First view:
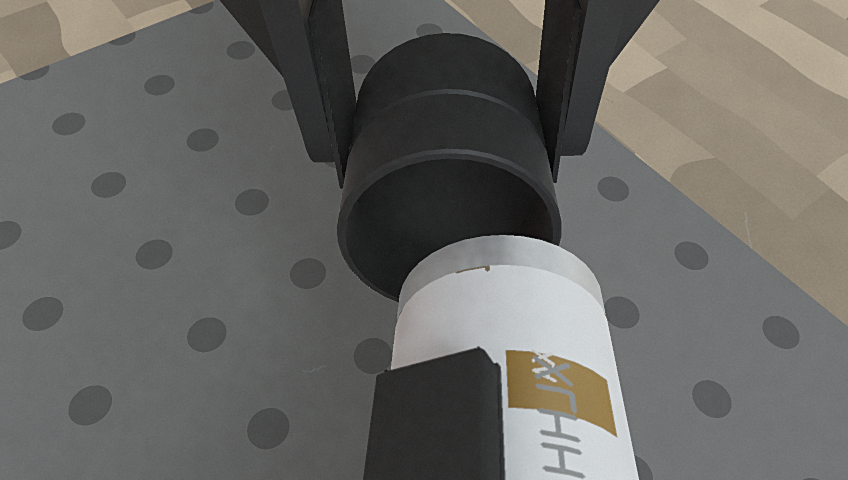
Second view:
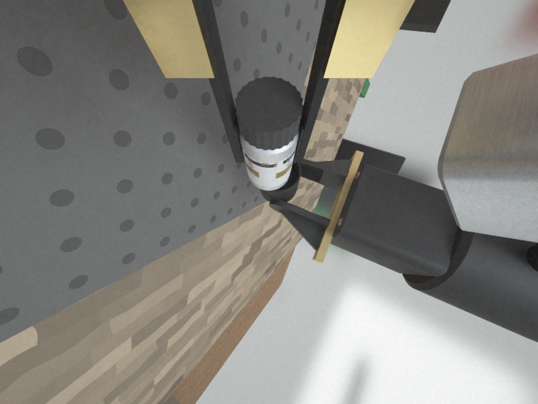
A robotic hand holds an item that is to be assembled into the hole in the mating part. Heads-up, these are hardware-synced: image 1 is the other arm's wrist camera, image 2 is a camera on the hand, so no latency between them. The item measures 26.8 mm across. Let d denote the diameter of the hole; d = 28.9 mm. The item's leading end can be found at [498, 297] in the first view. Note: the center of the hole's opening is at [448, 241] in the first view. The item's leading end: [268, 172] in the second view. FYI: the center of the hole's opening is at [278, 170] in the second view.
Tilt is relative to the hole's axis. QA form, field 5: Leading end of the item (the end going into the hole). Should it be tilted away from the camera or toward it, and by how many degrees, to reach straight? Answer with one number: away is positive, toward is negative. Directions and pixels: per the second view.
2°
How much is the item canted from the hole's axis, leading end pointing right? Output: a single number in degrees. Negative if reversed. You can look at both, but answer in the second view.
-2
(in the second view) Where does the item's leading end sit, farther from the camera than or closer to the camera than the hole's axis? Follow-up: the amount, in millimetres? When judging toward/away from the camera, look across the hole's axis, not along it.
4 mm closer
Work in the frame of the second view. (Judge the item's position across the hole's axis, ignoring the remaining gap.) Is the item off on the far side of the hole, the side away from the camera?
No
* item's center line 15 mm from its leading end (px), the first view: [502, 392]
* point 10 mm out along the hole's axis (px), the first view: [450, 295]
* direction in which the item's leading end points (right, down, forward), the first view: [0.05, -0.67, 0.74]
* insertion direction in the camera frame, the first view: [0.01, -0.69, 0.72]
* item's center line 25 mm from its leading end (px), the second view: [268, 151]
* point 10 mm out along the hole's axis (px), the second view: [278, 163]
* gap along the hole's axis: 7 mm
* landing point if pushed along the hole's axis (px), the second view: [269, 176]
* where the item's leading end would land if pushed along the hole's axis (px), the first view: [495, 259]
